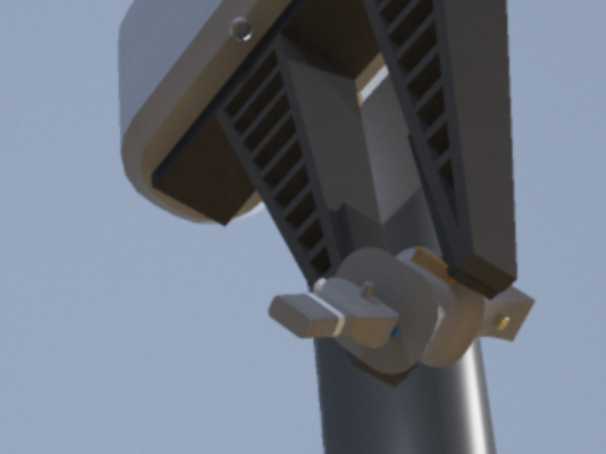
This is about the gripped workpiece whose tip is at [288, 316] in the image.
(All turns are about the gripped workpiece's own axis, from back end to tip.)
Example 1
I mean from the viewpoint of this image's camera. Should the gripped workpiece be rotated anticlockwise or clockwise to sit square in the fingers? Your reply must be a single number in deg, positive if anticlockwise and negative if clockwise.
-21
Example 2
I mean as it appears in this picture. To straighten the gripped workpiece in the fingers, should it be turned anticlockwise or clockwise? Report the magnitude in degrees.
clockwise, 21 degrees
